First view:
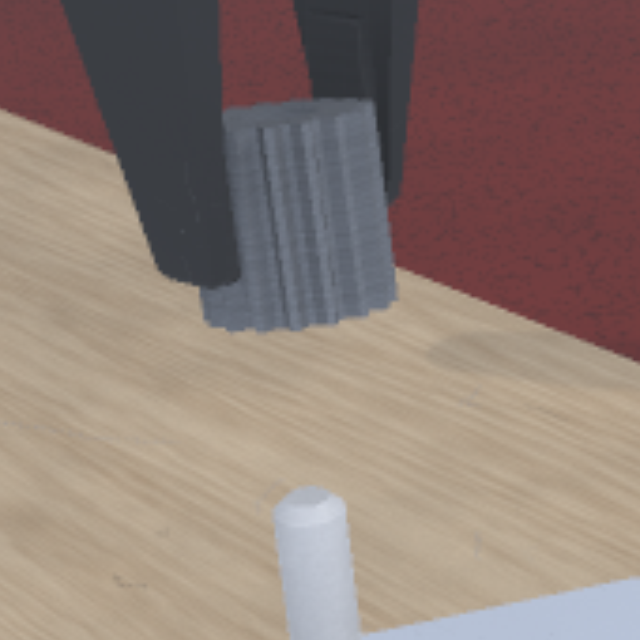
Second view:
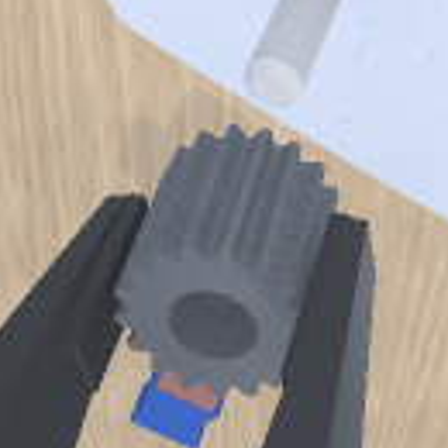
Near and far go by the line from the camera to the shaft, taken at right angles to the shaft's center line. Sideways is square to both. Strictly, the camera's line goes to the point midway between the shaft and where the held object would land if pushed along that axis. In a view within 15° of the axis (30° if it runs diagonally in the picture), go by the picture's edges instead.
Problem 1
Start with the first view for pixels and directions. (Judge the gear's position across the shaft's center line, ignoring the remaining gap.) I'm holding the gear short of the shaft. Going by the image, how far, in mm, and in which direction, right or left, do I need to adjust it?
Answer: 2 mm, left

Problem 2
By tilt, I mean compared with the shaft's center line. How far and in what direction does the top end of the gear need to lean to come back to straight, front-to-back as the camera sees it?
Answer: 10° toward the camera

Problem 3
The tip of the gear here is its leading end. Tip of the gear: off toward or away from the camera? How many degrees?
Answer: Toward, 10°

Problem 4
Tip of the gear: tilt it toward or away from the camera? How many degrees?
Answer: Away, 10°

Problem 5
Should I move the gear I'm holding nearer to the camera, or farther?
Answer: I should move it nearer.

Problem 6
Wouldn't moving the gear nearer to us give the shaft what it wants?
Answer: Yes
